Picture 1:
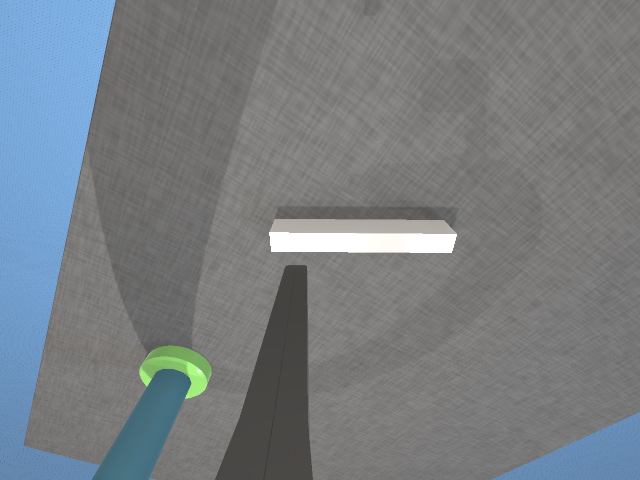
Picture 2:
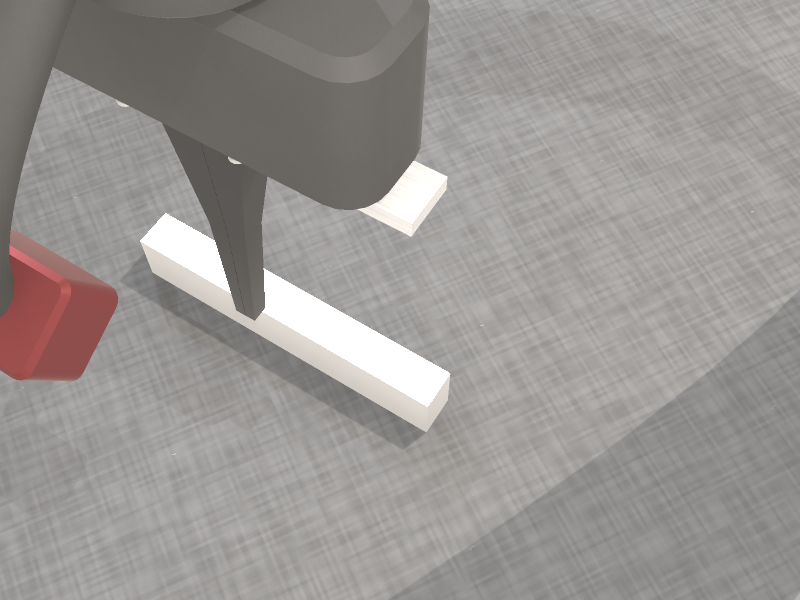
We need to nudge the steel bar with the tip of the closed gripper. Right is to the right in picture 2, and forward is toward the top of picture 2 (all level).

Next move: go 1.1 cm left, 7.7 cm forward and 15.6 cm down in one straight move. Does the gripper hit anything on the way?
Yes
